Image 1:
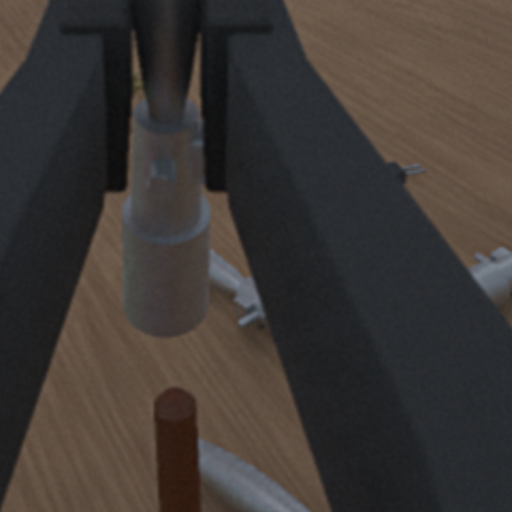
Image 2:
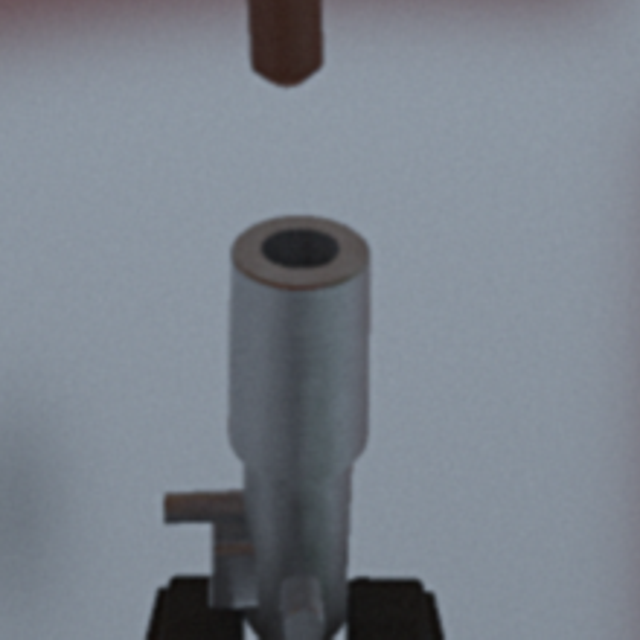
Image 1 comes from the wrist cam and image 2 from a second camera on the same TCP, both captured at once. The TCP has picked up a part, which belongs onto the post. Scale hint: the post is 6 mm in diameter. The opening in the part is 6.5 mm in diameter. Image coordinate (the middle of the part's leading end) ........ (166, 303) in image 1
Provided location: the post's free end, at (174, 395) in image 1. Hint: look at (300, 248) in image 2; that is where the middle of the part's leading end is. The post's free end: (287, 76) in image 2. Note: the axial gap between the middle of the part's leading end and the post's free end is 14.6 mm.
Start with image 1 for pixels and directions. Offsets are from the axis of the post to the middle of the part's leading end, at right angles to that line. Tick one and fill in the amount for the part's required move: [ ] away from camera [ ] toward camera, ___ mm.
Away from camera, 1 mm

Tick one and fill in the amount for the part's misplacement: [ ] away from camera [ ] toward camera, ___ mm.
Toward camera, 1 mm
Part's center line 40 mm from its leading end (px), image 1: (166, 43)

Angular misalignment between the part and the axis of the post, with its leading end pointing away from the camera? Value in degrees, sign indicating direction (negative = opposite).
+11

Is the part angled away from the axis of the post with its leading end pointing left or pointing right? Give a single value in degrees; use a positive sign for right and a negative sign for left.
-2

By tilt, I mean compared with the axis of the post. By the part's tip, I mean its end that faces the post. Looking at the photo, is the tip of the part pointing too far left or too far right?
It's pointing too far left.
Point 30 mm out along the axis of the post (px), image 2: (302, 395)

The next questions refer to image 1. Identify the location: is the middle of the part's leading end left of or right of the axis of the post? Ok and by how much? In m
Left, 0.001 m

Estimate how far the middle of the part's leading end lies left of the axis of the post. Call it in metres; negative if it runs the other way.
+0.001
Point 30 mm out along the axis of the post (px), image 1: (164, 191)
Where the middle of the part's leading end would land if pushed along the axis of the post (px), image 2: (293, 86)
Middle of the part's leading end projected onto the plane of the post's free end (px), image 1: (171, 402)

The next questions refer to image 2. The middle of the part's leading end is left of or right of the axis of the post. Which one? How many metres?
0.000 m

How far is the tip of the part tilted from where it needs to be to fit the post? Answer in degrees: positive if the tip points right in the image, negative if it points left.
+3°
